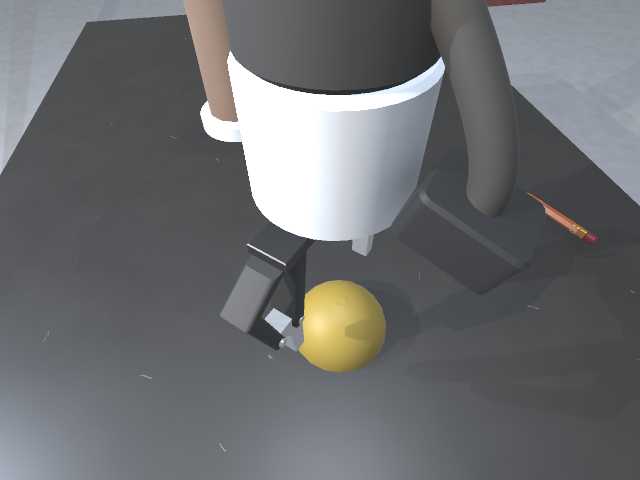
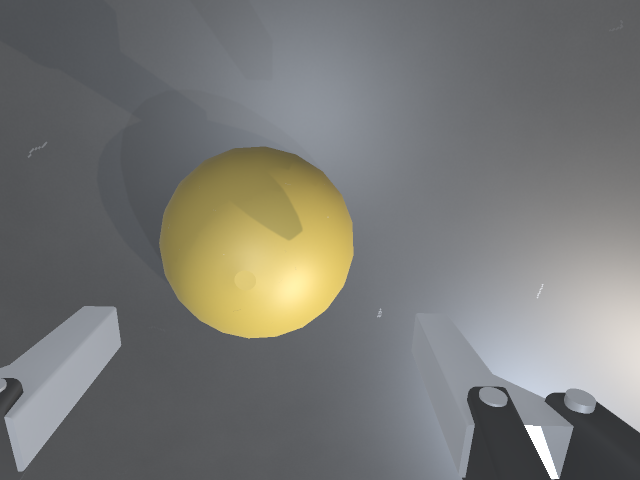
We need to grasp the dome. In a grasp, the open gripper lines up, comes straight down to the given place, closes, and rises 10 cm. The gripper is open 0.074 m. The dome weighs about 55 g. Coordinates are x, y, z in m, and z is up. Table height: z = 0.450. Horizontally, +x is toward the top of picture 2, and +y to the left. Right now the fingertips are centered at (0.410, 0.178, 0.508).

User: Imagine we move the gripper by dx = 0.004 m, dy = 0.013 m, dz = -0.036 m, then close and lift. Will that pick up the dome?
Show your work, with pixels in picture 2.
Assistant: Open fingertips: (124, 259) and (351, 265)
Their height above the table: 0.022 m
Way in: clear.
The fingers overlap it by 0.013 m from their tips.
They meet a corner or a slope.
That's too steep for friction to hold.
Answer: No.

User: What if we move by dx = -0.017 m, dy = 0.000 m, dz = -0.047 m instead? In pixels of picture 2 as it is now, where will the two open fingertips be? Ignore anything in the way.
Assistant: (181, 301) and (382, 305)

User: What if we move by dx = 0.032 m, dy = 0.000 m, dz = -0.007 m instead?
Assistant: (112, 195) and (416, 203)
